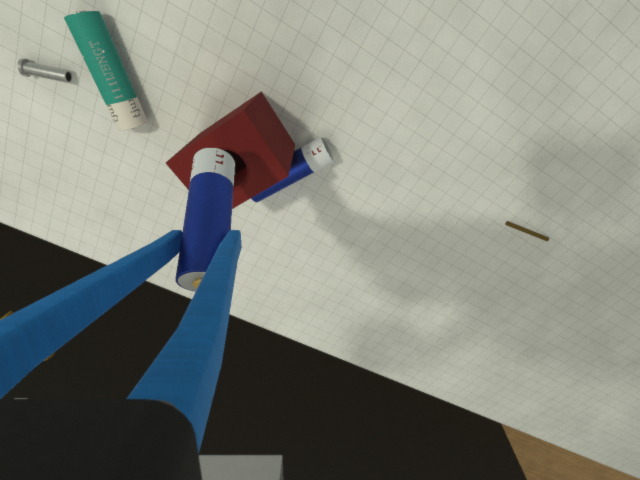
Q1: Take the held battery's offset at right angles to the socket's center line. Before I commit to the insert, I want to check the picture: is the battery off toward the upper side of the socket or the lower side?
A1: It's off toward the upper side in the picture.
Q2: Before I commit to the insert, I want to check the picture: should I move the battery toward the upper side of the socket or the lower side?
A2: Move it toward the lower side in the picture.
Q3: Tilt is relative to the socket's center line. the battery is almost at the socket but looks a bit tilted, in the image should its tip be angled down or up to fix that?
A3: its tip should be angled down.
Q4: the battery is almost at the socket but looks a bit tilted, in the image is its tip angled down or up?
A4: its tip is angled up.
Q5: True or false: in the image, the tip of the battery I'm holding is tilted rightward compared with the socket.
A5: False
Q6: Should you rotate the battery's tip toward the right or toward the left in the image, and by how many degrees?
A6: Toward the right, 5°
